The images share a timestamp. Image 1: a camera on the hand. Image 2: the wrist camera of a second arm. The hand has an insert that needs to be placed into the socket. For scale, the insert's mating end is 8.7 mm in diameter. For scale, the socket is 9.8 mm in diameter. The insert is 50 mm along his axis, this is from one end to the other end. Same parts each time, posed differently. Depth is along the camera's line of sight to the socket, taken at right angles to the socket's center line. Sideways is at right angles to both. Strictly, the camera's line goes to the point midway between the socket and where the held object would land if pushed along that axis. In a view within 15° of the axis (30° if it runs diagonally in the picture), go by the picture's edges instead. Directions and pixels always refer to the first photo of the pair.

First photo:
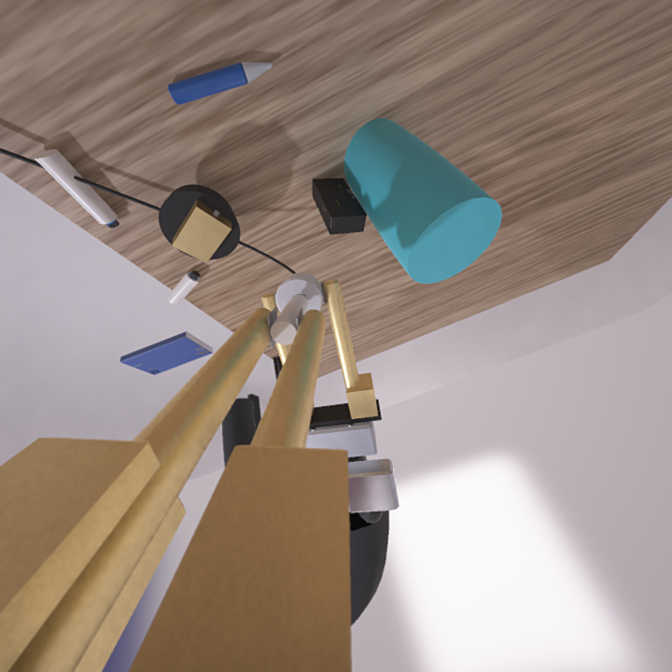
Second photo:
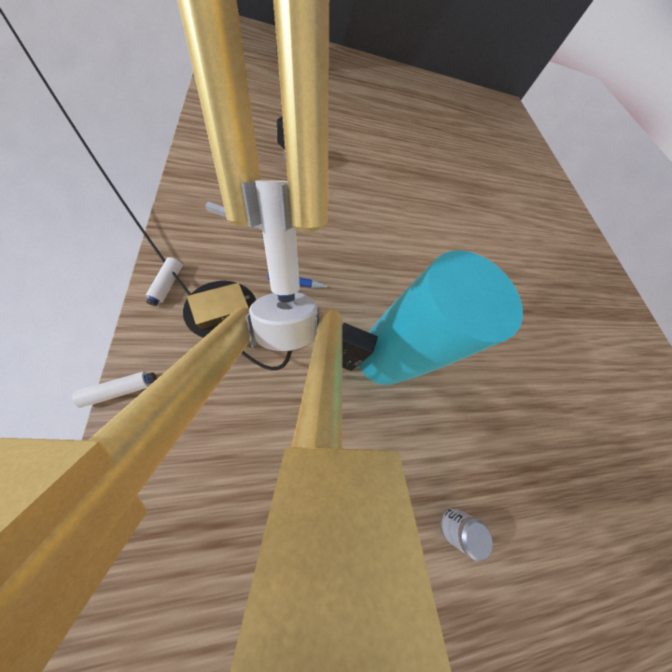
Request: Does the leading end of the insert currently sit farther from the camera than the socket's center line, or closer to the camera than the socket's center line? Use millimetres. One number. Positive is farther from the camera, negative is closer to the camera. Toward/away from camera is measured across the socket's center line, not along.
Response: 0.0
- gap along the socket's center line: 3.2 mm

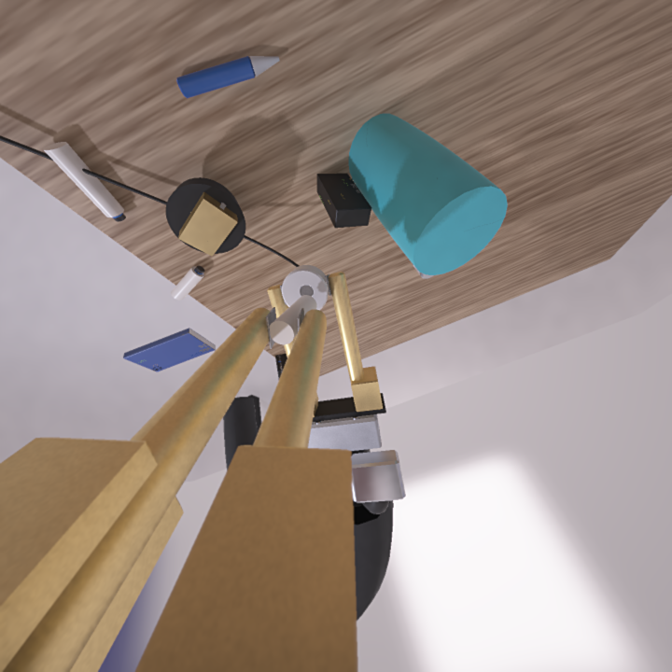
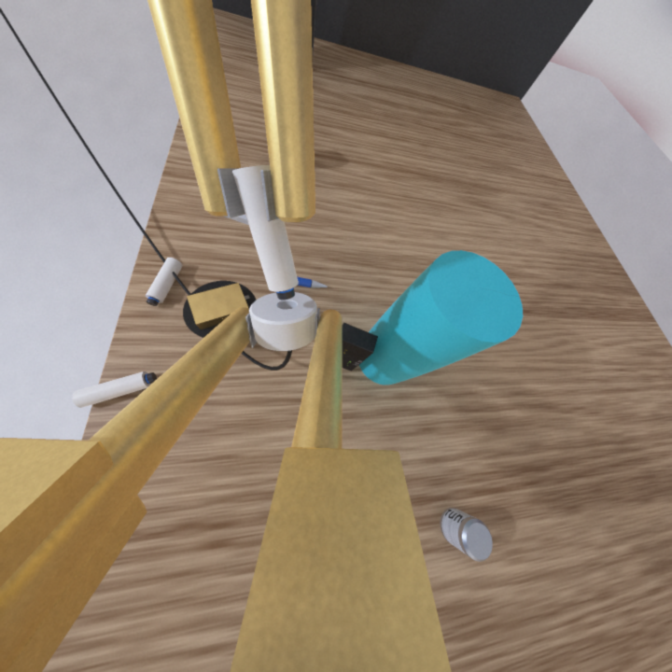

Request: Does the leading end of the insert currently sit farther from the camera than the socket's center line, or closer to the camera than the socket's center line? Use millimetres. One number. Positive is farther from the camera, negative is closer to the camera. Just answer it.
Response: +3.6
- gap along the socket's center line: 7.6 mm
